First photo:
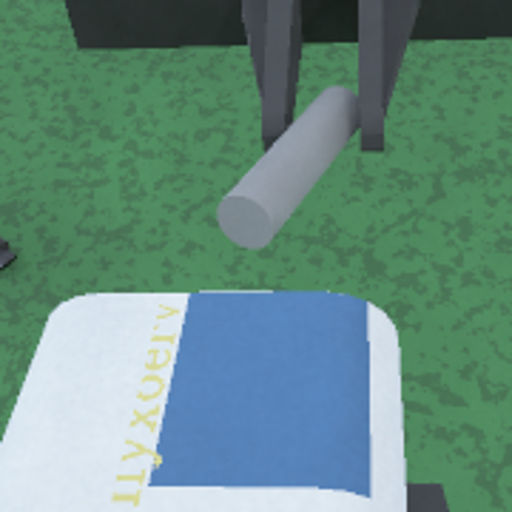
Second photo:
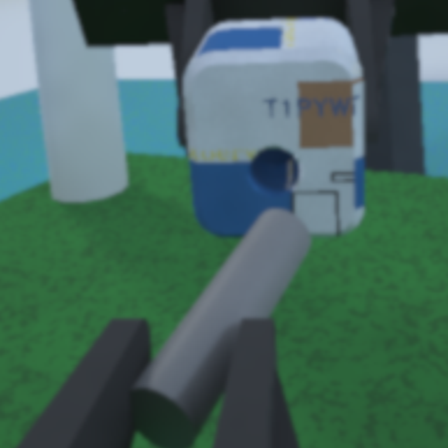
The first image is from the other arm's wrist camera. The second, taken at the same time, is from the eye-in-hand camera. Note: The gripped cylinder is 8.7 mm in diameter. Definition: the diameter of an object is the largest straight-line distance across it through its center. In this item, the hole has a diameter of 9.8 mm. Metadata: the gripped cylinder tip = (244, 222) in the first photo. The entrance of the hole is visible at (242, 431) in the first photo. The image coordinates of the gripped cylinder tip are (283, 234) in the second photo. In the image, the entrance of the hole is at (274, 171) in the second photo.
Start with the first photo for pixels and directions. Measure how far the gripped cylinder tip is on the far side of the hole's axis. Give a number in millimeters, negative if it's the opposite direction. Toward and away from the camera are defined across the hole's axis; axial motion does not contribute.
-3.2

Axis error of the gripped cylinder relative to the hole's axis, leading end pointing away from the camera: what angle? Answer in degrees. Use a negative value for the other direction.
-2

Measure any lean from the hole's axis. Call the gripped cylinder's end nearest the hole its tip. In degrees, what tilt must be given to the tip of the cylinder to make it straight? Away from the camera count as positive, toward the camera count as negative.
+2°

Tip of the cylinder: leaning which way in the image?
Left

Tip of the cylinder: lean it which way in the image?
Right

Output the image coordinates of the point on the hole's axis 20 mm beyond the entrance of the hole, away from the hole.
(259, 299)

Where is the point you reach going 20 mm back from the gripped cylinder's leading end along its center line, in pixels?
(303, 152)

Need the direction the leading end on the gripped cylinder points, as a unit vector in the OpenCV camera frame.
[-0.41, 0.50, -0.76]

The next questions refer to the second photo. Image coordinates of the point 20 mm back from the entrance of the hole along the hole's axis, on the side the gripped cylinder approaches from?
(270, 221)

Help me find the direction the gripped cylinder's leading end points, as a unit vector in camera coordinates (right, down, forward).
[0.43, -0.36, 0.83]

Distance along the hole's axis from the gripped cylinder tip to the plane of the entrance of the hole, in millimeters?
30.8 mm

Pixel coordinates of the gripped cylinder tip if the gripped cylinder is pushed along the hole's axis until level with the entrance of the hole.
(287, 153)

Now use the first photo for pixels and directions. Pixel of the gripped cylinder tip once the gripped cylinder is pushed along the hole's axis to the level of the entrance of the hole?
(215, 410)
